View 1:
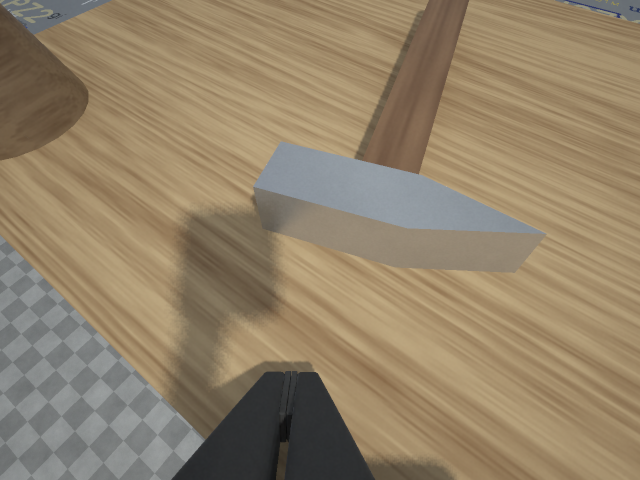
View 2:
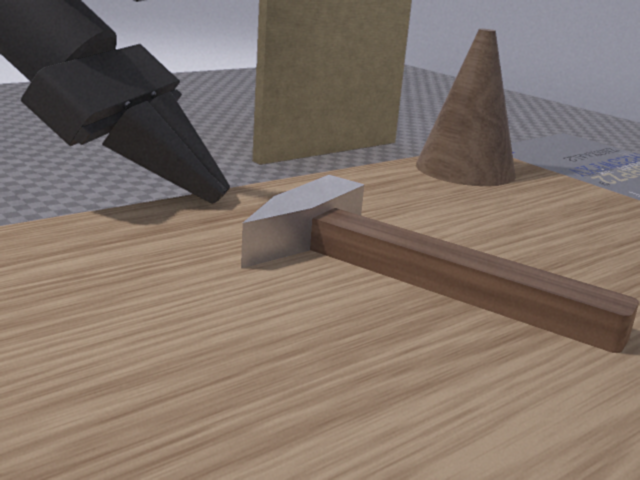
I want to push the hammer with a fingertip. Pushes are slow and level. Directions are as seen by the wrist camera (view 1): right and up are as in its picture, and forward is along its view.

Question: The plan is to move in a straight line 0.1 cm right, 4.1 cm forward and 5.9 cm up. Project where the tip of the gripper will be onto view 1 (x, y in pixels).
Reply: [301, 202]

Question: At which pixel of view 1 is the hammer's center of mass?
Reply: [374, 194]

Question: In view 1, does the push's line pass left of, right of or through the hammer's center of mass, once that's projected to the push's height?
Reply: Left of it

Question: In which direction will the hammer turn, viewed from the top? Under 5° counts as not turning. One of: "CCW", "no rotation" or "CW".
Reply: CW

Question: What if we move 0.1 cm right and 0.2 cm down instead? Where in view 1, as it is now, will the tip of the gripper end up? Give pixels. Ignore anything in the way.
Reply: [296, 391]

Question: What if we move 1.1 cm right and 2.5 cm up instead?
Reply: [327, 302]

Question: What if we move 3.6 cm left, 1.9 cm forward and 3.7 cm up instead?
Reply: [193, 259]
